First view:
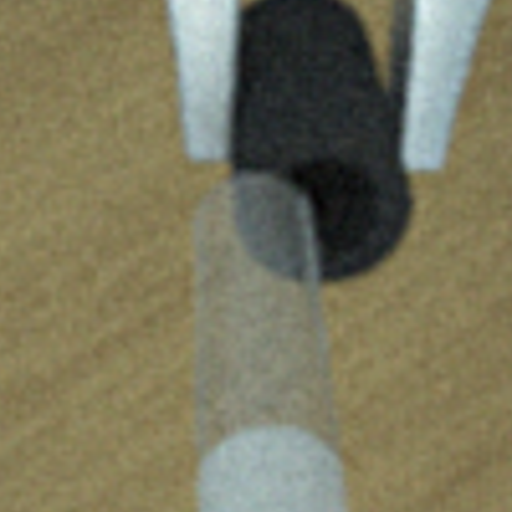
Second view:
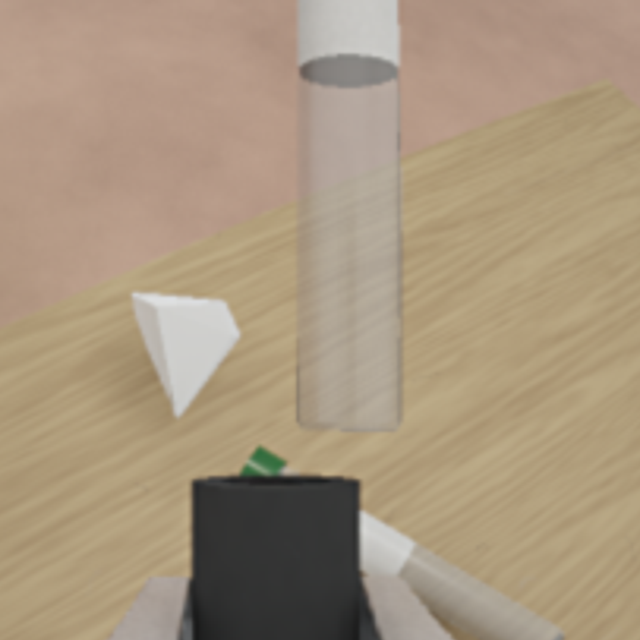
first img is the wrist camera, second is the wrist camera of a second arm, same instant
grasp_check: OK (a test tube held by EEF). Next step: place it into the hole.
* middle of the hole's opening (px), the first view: (324, 209)
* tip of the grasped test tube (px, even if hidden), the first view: (252, 218)
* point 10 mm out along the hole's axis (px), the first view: (332, 257)
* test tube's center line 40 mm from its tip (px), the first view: (269, 463)
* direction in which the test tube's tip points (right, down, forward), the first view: [-0.01, -0.56, 0.83]
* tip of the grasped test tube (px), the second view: (349, 430)
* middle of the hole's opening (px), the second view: (276, 480)
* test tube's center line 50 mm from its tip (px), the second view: (347, 15)
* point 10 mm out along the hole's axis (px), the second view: (276, 394)
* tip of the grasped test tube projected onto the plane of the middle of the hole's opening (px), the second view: (349, 481)
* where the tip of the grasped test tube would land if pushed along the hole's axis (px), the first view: (250, 191)
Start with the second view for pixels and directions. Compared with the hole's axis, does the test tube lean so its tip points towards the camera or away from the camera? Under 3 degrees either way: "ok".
ok
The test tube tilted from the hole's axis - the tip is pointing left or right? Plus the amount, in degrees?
left, 1 degree
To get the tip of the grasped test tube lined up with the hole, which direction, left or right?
left
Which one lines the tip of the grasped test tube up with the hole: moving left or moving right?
left
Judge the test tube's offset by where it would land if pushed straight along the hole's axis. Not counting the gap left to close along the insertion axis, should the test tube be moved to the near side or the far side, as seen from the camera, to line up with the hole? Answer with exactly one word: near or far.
far
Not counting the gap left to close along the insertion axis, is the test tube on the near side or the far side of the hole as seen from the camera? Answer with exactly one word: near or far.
near
